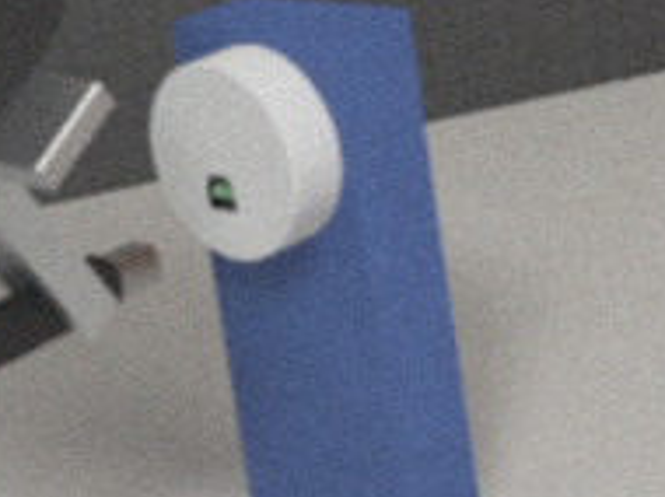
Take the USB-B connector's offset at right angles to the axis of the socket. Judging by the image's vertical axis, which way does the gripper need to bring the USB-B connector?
Up
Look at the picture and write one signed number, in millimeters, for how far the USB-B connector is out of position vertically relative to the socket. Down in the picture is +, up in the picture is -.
+6.0 mm
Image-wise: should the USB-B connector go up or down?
Up
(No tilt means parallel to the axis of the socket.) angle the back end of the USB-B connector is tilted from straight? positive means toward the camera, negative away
+2.5°
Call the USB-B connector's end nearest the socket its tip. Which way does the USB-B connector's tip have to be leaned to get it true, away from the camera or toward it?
Toward
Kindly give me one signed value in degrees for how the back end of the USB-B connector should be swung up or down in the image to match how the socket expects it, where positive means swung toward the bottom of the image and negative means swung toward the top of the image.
-1.7°
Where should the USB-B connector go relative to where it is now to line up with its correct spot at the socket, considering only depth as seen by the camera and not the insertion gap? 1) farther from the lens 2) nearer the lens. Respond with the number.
1
